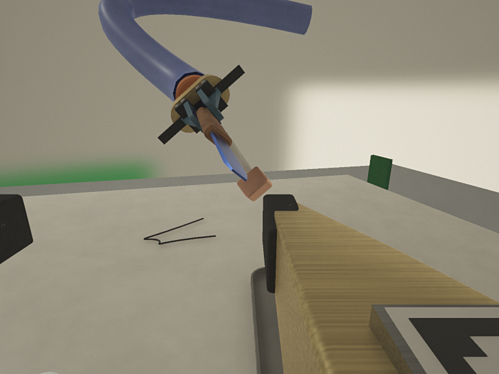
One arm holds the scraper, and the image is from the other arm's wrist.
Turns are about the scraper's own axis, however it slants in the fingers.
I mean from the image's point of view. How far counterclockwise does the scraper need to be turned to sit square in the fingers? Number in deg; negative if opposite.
-9

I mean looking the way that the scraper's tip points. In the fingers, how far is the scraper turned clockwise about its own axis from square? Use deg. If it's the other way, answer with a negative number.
9
